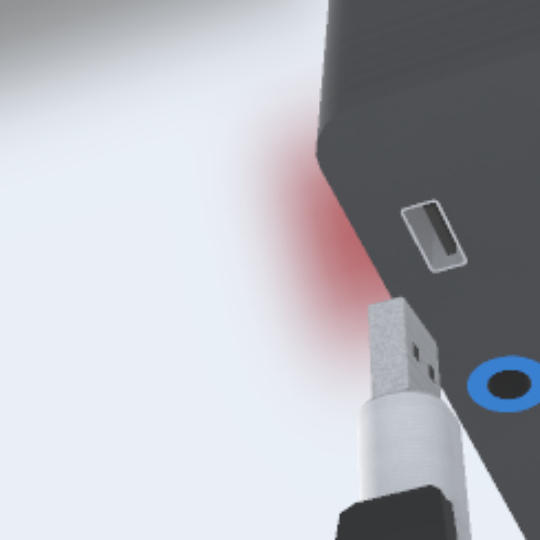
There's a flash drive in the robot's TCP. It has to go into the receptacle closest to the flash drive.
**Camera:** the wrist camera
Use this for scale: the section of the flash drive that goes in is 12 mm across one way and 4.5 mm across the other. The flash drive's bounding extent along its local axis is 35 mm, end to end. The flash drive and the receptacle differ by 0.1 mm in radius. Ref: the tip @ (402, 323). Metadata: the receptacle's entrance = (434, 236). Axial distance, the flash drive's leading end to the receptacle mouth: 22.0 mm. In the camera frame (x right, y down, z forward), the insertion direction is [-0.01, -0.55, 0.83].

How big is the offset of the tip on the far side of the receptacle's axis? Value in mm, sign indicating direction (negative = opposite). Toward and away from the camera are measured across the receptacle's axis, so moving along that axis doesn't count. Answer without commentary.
-7.1
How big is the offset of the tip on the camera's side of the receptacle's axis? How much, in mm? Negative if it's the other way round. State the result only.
7.1
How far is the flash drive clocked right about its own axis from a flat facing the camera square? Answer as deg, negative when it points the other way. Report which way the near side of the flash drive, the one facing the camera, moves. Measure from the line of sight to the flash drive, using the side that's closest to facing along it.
-19
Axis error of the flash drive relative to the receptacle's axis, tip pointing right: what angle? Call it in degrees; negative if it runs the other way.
-3
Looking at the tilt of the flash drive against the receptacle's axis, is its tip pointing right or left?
Left
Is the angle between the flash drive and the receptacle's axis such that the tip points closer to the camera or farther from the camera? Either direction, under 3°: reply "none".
Closer
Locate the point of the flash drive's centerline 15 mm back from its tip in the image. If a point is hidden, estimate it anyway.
(410, 442)
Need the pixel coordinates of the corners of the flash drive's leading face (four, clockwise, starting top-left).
(366, 304), (402, 294), (437, 342), (403, 351)
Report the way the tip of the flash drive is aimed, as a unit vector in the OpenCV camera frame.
[-0.06, -0.71, 0.71]
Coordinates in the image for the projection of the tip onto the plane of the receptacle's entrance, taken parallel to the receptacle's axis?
(402, 199)
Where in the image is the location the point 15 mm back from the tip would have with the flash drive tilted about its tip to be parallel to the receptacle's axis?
(403, 428)
